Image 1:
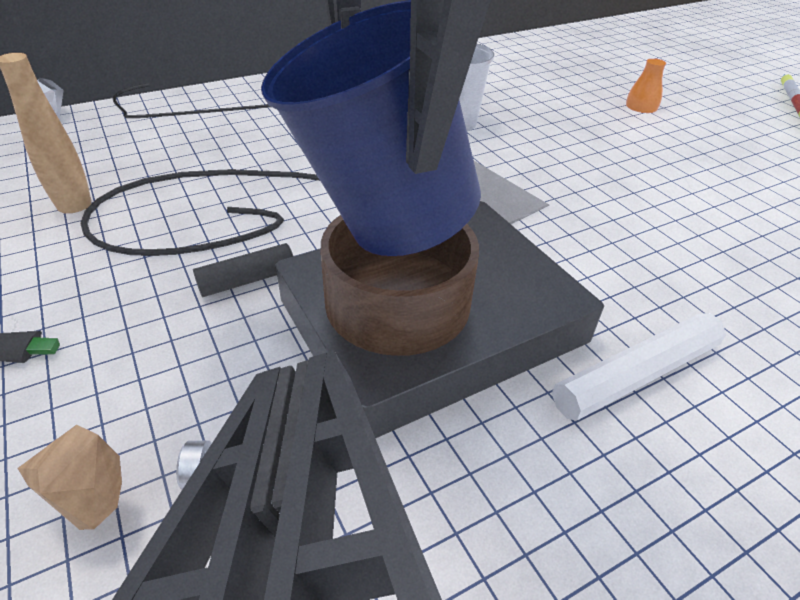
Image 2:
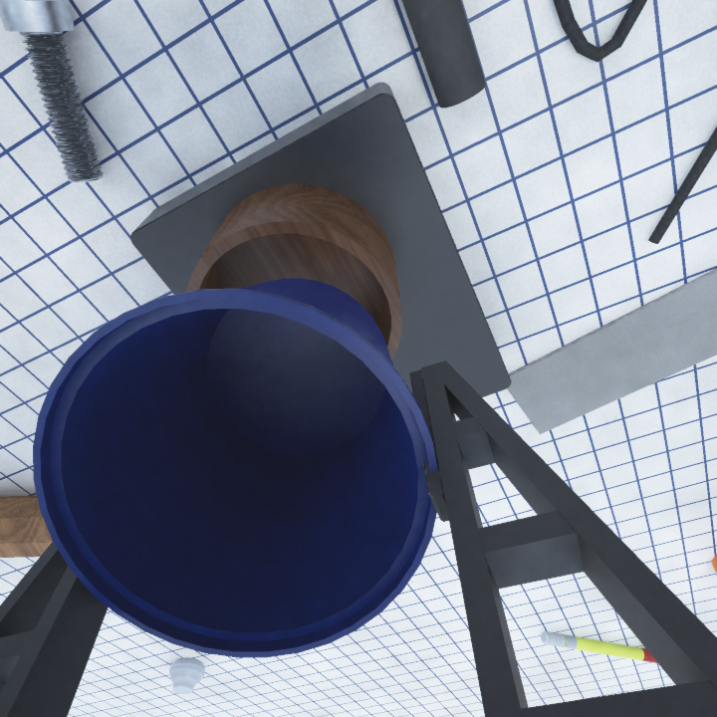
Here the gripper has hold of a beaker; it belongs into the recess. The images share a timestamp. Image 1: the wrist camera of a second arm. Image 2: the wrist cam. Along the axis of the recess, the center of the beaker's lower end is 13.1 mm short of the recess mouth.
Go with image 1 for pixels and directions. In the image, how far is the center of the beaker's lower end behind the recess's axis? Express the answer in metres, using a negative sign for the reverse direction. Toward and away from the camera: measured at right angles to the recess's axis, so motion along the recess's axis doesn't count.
0.002

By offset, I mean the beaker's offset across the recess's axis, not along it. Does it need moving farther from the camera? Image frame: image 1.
No.

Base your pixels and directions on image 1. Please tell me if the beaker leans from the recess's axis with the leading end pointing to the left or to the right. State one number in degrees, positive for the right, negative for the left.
21.1

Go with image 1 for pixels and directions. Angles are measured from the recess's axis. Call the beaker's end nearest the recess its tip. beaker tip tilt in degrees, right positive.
21.1

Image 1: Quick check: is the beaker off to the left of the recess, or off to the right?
It's off to the right.

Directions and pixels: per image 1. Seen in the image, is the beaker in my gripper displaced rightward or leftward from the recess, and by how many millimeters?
Rightward, 5 mm

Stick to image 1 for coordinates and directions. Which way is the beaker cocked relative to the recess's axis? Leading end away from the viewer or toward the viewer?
away
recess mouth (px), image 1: (399,243)
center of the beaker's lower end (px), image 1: (415,209)
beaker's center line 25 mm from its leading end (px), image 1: (389,146)
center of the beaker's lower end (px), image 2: (297,372)
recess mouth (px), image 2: (294,326)
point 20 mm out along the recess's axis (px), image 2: (285,373)
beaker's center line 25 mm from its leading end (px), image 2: (278,408)
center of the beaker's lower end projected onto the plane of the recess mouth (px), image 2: (302,341)
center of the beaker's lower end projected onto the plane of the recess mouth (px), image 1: (413,240)

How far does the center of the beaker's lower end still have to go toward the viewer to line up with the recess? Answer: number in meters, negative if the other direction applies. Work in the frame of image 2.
0.004

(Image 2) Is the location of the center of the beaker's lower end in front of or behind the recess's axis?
behind

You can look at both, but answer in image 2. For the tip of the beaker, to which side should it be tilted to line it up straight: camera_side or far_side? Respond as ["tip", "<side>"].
["tip", "camera_side"]
